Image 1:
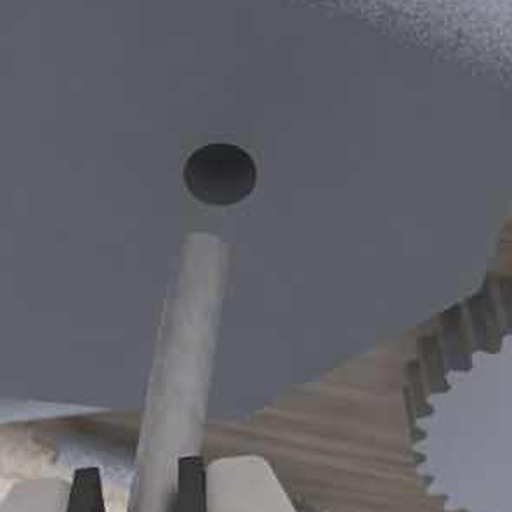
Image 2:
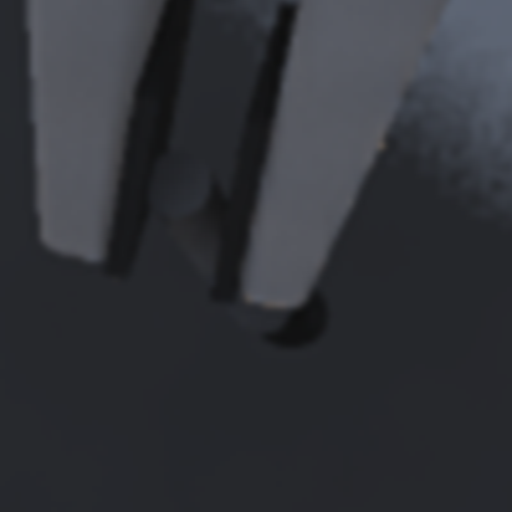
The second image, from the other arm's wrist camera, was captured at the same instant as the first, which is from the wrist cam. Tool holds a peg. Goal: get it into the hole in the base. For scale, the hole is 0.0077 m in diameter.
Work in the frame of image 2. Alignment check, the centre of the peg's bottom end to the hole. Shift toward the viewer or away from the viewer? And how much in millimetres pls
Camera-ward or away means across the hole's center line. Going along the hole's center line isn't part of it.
away, 3.5 mm
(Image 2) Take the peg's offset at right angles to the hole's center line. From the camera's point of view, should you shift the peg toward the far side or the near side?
The far side
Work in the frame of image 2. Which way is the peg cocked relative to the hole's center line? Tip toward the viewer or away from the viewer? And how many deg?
away, 14°
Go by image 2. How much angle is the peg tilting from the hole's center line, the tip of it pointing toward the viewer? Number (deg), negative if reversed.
-14
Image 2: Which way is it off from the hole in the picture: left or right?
Left
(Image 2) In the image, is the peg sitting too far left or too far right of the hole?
Left
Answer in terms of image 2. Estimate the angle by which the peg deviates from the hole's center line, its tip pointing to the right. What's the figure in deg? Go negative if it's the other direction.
11
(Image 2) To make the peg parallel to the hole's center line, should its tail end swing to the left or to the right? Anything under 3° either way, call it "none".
right
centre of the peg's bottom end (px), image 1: [202, 250]
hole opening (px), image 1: [220, 175]
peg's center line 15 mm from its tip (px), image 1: [181, 373]
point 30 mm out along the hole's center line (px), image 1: [222, 360]
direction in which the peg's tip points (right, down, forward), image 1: [0.09, -0.84, 0.53]
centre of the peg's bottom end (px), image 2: [262, 305]
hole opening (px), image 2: [290, 313]
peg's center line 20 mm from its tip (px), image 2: [224, 250]
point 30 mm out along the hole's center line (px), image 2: [305, 159]
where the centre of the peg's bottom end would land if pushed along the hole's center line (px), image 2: [259, 342]
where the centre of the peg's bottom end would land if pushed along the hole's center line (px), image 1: [202, 207]
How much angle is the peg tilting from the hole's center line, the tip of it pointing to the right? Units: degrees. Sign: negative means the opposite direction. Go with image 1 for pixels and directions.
7
